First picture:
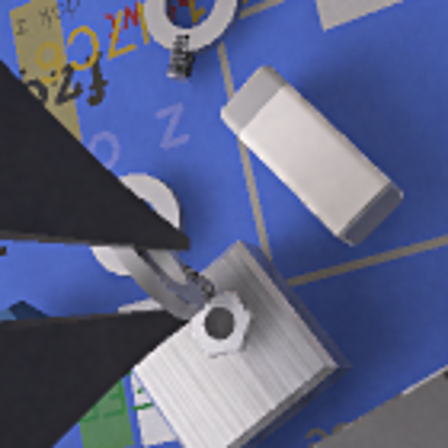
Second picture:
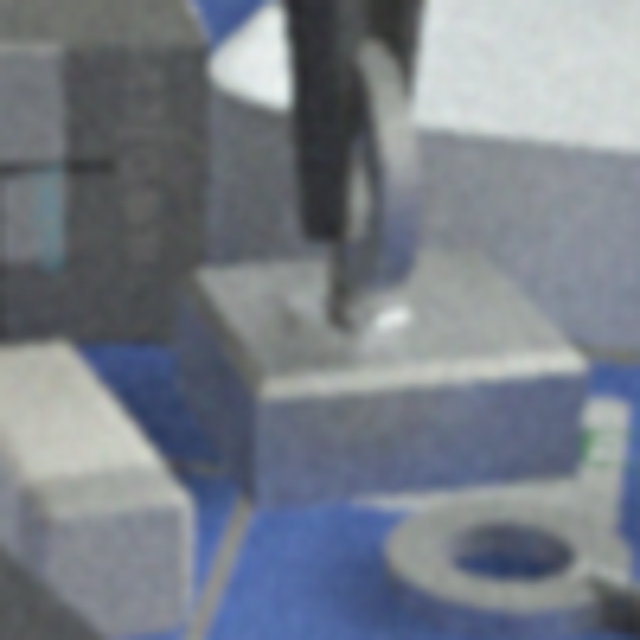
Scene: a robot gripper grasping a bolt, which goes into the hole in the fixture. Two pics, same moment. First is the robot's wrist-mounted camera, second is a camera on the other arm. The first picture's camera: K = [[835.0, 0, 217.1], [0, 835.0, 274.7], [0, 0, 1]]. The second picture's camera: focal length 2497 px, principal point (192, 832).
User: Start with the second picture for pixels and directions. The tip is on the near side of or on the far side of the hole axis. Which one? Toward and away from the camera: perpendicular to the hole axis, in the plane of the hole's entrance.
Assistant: Near side

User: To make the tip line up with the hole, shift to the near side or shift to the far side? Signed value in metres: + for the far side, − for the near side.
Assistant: 0.007

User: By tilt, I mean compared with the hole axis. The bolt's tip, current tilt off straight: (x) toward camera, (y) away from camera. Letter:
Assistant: y

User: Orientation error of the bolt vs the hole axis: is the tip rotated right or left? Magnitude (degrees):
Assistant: Left, 2°
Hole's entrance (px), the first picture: (219, 323)
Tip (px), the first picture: (203, 293)
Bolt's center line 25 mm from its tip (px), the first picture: (135, 251)
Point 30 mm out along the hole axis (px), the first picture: (152, 314)
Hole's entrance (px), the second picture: (343, 303)
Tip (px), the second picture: (350, 319)
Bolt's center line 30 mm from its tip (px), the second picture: (375, 64)
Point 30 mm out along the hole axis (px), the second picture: (357, 22)
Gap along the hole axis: 0.001 m
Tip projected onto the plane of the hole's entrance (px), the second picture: (350, 328)
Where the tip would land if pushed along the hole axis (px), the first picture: (205, 293)

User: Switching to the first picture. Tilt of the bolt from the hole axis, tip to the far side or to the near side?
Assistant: Near side

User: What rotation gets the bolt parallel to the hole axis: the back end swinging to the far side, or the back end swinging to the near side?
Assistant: Near side
